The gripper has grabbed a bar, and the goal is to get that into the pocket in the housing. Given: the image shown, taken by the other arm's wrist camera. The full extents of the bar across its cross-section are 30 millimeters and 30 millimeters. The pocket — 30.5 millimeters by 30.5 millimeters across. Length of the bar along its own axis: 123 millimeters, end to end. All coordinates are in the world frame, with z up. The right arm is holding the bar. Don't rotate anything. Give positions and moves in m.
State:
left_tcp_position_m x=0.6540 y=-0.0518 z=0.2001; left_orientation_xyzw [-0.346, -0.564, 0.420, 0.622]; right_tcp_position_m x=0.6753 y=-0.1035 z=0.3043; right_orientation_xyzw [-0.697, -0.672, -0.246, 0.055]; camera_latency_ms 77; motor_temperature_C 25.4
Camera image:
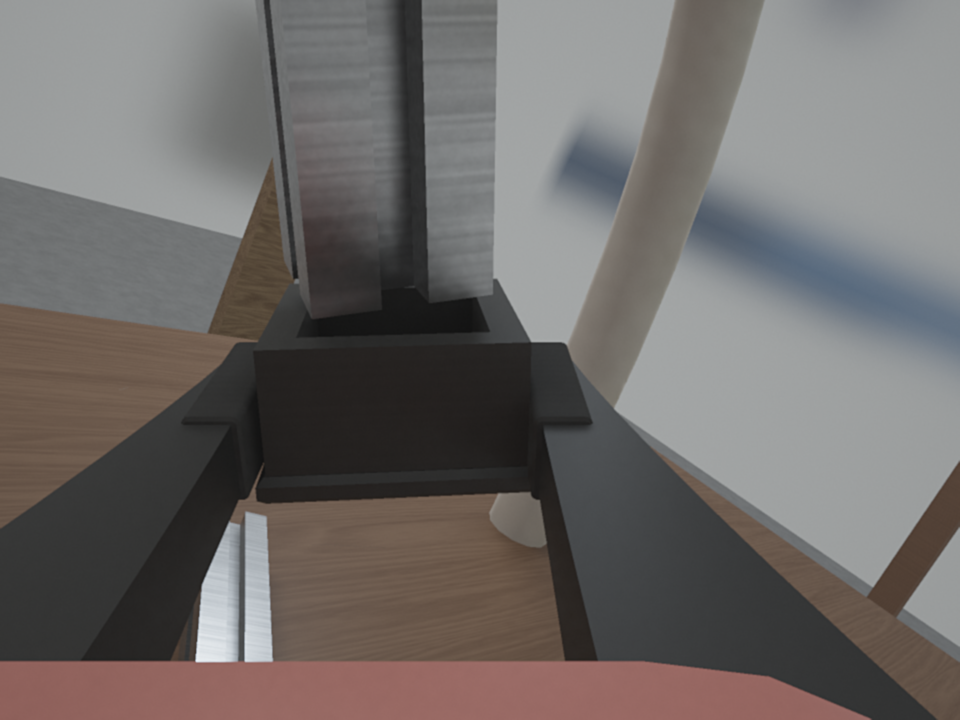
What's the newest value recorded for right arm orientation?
[-0.697, -0.672, -0.246, 0.055]
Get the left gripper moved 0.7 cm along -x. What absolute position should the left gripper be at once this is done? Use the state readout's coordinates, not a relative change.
x=0.6470 y=-0.0518 z=0.2001
